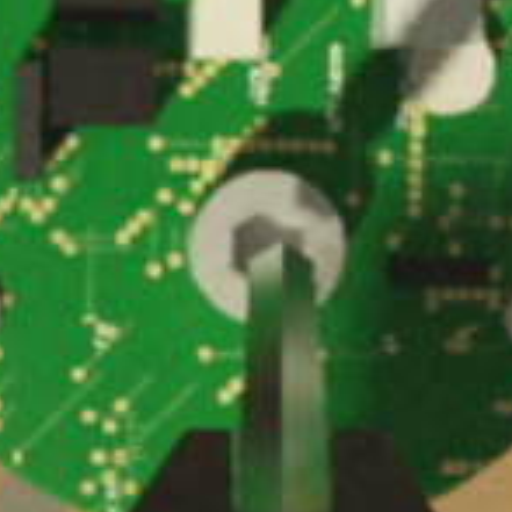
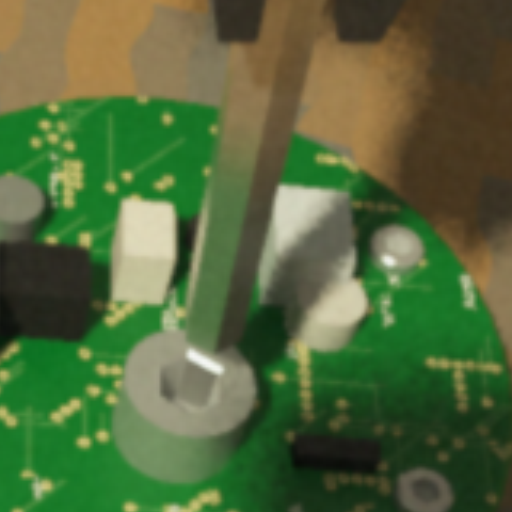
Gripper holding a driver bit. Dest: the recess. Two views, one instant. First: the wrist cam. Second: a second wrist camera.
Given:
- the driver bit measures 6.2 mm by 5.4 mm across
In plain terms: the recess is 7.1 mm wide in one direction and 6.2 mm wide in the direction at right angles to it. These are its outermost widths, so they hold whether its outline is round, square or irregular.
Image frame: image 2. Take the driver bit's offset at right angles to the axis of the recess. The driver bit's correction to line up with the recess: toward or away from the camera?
Away
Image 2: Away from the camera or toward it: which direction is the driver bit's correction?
Away from the camera.
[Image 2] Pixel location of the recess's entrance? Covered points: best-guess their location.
(190, 382)
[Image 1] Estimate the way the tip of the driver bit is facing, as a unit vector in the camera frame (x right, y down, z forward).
[0.00, -0.29, 0.96]
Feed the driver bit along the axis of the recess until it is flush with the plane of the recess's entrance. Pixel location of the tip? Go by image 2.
(190, 396)
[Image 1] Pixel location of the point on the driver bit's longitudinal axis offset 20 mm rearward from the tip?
(282, 350)
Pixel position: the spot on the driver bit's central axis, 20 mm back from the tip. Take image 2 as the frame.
(234, 220)
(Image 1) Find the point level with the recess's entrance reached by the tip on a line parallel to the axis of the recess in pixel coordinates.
(267, 268)
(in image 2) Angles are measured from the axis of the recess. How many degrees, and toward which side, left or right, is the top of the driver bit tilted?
3 degrees, left
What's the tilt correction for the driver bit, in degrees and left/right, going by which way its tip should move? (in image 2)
3° left
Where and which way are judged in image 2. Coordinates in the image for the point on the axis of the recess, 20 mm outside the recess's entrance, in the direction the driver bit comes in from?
(231, 251)
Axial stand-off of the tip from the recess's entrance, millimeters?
11.0 mm
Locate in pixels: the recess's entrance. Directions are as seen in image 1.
(268, 248)
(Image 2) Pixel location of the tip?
(212, 328)
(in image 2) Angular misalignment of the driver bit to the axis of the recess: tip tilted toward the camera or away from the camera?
away
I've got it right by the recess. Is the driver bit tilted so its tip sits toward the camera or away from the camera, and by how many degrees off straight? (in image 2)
Tip away from the camera, 13°
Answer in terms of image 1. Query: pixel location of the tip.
(282, 277)
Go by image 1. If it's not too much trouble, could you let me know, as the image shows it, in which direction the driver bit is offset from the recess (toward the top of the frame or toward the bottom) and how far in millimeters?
Toward the bottom of the frame, 1.8 mm
